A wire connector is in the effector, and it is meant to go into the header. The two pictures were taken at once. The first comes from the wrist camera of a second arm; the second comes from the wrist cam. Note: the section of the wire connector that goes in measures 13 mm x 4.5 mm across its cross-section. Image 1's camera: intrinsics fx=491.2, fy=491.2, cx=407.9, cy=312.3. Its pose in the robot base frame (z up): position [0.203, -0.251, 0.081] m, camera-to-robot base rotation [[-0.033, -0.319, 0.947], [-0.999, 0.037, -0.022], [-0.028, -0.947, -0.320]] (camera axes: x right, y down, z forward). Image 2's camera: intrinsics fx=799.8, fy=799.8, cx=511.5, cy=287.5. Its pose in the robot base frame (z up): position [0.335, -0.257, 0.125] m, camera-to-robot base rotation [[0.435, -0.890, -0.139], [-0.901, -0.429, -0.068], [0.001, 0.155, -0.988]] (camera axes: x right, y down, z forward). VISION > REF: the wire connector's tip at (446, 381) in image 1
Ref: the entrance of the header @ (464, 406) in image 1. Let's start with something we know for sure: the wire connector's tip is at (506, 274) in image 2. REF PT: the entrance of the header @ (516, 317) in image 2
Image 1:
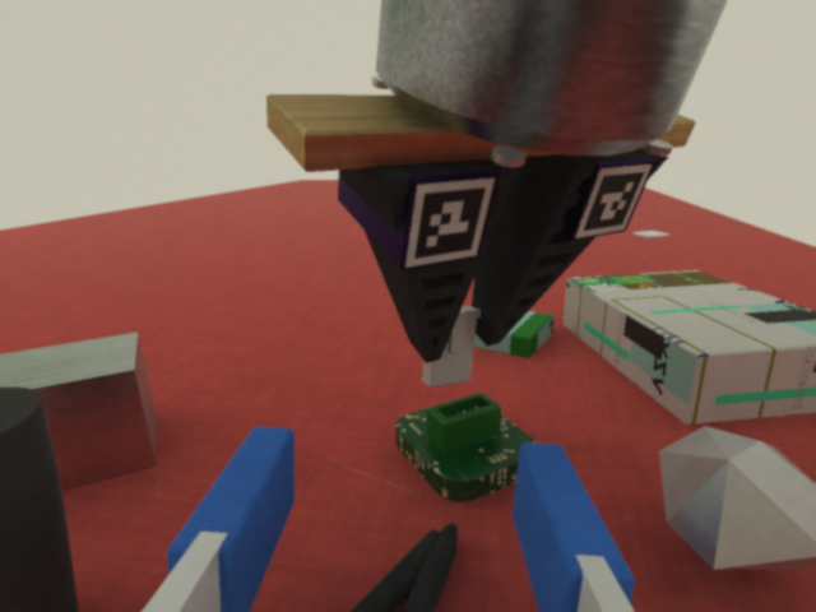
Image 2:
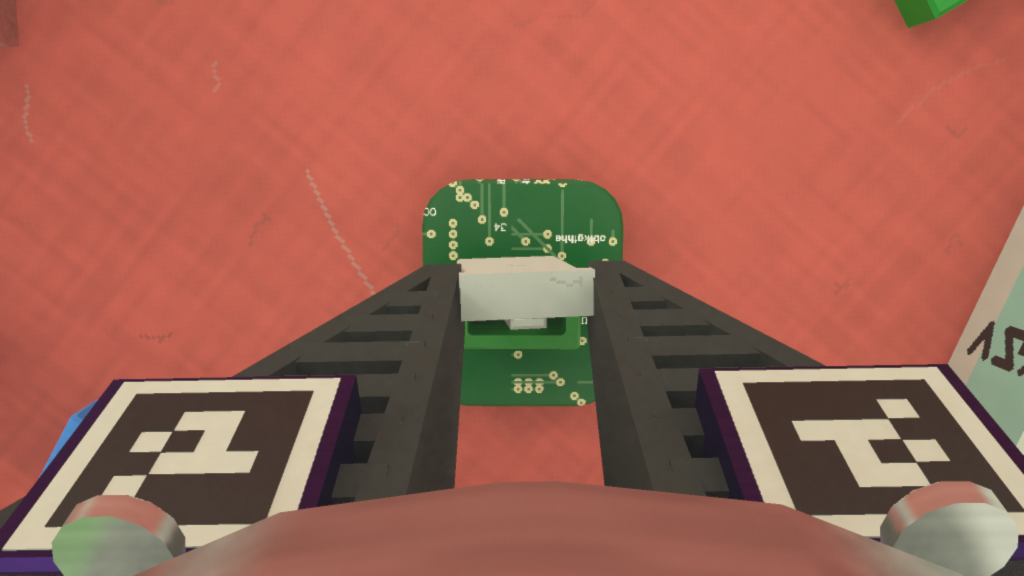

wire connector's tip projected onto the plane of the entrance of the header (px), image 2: (506, 269)
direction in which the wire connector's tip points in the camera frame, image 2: [-0.12, -0.13, 0.98]
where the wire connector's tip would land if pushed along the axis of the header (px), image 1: (446, 397)
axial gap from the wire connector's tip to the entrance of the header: 0.48 cm

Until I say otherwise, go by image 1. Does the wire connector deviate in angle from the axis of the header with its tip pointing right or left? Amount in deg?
left, 5°

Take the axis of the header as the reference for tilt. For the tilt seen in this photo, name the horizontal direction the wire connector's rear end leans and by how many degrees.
Right, 5°

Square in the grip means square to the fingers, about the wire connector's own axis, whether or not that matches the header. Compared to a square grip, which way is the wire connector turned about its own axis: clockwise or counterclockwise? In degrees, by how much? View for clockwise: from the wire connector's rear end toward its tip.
0°
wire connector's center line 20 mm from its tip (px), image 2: (528, 295)
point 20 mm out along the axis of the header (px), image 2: (517, 350)

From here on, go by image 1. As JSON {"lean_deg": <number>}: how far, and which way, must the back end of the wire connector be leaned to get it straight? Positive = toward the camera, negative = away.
{"lean_deg": 5}

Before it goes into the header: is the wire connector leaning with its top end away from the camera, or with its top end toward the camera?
away
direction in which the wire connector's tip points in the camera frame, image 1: [-0.07, 0.97, 0.24]

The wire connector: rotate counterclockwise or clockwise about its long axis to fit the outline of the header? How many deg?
clockwise, 1°

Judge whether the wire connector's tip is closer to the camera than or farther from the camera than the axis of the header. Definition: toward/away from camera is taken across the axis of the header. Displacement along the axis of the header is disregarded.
farther

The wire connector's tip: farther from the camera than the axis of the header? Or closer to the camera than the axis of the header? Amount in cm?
farther, 0.49 cm
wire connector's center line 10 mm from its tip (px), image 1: (449, 346)

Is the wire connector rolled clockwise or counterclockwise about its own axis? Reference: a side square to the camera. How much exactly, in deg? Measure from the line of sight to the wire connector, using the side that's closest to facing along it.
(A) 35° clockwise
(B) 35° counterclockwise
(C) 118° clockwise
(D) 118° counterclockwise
B

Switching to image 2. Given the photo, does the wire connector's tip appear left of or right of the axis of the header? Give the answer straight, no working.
left

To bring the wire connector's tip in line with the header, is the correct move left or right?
right
